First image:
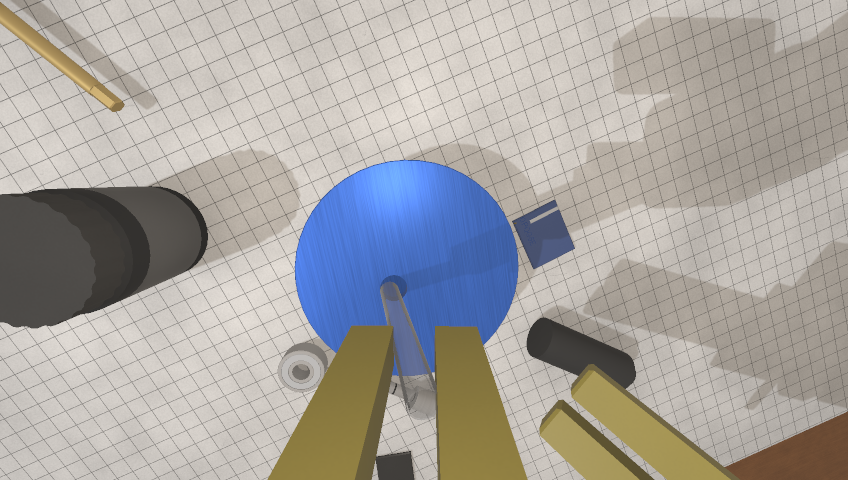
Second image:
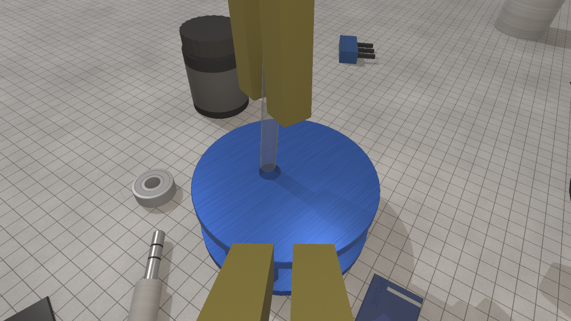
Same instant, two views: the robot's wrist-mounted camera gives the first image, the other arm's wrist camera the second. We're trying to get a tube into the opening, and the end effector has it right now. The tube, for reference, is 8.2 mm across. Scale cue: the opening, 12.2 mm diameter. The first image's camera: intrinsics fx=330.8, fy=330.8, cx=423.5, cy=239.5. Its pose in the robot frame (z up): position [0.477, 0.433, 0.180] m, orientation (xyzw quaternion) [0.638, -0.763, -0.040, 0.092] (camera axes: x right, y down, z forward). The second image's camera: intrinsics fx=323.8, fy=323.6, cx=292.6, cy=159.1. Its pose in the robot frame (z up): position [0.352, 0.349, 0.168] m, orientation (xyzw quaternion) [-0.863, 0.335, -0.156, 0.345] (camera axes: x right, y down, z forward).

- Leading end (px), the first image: (389, 290)
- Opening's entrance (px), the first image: (393, 288)
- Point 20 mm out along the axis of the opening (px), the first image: (393, 304)
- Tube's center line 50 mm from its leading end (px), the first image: (406, 346)
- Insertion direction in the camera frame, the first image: [-0.09, -0.18, 0.98]
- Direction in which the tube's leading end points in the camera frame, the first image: [-0.20, -0.19, 0.96]
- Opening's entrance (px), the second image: (269, 171)
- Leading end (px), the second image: (267, 166)
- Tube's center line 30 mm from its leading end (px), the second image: (269, 127)
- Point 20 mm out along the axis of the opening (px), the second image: (269, 144)
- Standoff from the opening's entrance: 0.27 cm
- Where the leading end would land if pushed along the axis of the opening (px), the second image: (267, 169)
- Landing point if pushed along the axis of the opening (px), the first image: (389, 288)
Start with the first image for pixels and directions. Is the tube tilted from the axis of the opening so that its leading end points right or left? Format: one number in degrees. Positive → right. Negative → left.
-7
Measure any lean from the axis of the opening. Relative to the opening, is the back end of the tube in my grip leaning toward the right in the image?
Yes
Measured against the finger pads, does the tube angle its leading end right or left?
Left
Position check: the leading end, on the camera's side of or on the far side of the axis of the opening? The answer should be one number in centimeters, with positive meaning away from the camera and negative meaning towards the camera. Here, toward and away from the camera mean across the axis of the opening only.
+0.02
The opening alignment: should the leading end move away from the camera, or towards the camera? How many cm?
Towards, 0.02 cm
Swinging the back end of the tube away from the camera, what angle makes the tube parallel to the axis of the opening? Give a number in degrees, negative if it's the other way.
0
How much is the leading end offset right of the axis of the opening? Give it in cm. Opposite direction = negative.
-0.19
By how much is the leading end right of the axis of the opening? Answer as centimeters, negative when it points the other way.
-0.19
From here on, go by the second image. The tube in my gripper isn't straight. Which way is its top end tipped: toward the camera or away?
Toward the camera.
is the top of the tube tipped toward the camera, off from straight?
yes
